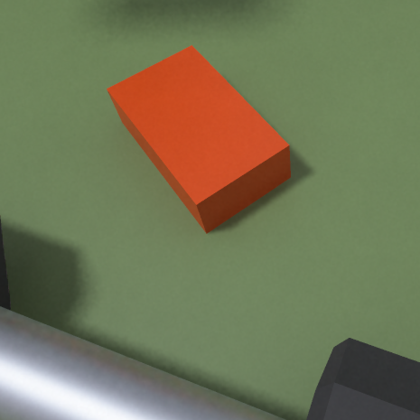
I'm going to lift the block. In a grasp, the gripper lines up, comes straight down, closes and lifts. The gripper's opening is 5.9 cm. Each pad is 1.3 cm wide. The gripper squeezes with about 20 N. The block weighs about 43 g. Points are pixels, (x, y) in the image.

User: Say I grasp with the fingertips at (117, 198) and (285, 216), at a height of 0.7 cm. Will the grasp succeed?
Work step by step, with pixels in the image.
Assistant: Way in: clear.
The fingers overlap it by 1.3 cm from their tips.
They meet a corner or a slope.
That's too steep for friction to hold.
Answer: No.
